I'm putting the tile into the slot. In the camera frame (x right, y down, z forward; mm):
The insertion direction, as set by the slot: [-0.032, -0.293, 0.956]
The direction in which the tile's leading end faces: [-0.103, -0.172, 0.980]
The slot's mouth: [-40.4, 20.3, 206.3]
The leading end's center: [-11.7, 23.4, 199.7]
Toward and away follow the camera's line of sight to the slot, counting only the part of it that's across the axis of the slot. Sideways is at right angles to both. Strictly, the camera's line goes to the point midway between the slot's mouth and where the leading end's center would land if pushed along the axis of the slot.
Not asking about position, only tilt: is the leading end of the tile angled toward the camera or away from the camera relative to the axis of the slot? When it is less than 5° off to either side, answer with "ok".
away
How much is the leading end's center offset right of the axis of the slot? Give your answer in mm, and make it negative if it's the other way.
28.0
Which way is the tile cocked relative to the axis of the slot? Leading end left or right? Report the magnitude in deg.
2° left
